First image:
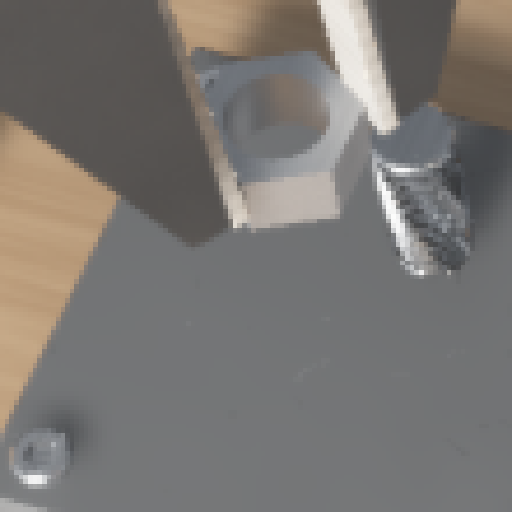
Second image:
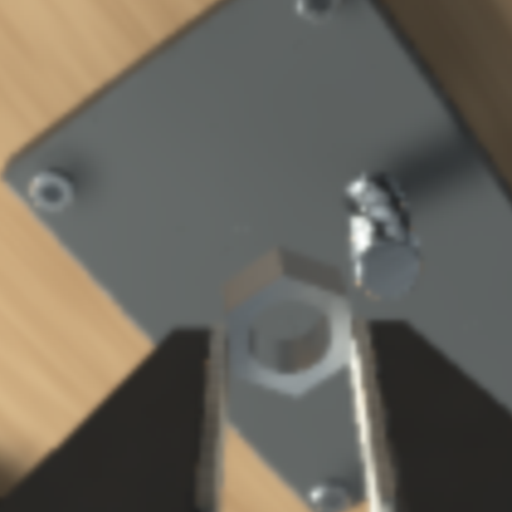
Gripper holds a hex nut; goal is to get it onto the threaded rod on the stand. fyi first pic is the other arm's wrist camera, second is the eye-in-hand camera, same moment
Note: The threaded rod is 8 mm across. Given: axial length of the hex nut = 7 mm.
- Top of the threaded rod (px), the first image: (411, 135)
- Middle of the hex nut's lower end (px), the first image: (286, 164)
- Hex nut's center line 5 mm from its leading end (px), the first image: (279, 129)
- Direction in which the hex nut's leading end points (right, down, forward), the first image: [-0.06, 0.51, 0.86]
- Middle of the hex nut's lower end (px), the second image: (284, 305)
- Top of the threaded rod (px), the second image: (388, 270)
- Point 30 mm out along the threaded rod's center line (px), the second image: (420, 433)
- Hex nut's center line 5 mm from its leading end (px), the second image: (288, 328)
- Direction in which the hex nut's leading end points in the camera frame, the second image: [-0.09, -0.45, 0.89]
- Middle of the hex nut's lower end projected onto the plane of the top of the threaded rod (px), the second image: (283, 274)
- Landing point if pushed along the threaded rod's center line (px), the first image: (298, 205)
